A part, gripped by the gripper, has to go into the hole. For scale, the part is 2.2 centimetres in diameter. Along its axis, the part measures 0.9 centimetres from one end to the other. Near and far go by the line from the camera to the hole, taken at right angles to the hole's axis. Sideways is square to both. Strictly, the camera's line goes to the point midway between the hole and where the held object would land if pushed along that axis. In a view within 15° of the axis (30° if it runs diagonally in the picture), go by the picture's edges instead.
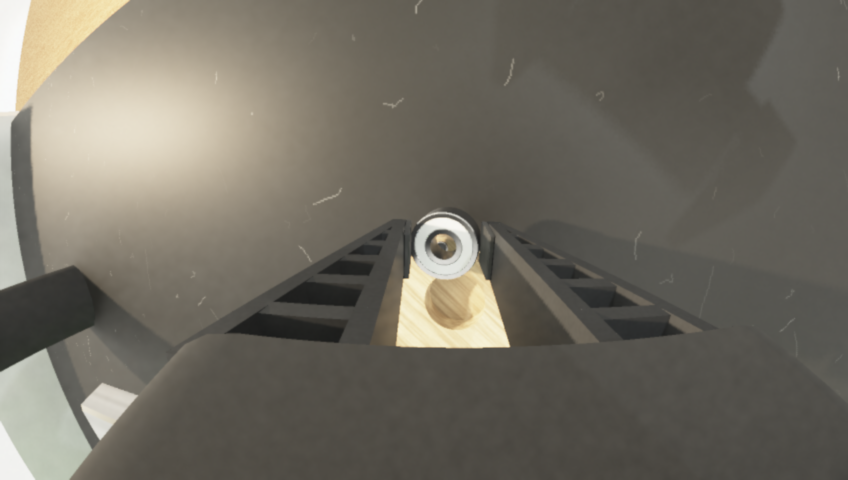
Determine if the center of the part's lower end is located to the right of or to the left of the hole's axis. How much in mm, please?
Left, 13.1 mm
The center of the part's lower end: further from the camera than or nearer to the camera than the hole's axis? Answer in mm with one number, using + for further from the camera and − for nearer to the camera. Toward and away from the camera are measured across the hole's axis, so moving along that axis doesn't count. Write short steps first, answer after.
Leading end at [448, 239], hole at [454, 302]
Gap along the axis ≈ 5.1 mm
Pushed straight in, it lands at [451, 236]
Its miss has a component of 55.5 px nearer to the camera
Scale that way ≈ 2.65 px/mm
Offset = 55.5 / 2.65 = 20.9 mm
So: -20.9
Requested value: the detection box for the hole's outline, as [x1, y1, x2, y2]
[424, 273, 484, 330]
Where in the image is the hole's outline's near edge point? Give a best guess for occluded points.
[469, 277]
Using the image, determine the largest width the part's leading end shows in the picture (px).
65 px
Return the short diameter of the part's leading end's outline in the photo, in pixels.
62 px
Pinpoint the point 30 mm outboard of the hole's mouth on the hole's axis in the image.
[436, 339]
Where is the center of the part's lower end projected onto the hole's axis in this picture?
[451, 307]
